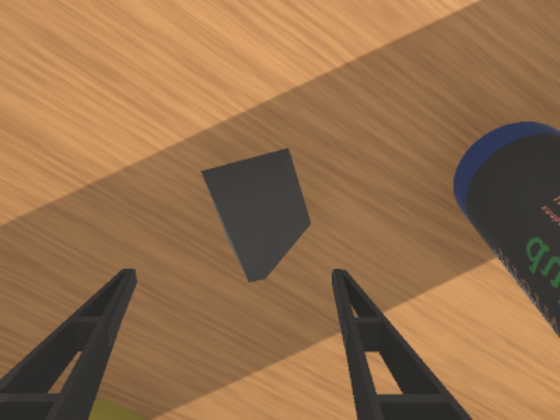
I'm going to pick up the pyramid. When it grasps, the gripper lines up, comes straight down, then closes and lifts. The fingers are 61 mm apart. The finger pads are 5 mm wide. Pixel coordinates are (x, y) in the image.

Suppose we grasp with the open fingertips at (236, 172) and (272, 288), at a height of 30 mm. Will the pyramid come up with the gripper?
Yes
